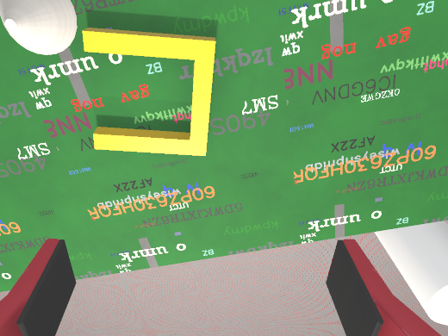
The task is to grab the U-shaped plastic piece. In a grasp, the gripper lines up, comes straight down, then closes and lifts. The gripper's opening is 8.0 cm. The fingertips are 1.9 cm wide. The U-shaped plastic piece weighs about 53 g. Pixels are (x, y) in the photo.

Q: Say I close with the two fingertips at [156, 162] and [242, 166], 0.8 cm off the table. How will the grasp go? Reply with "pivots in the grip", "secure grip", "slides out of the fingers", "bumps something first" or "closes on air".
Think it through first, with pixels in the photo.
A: Way in: clear.
Between the pads: nothing. They close 0.4 cm to the side of it.
Answer: closes on air
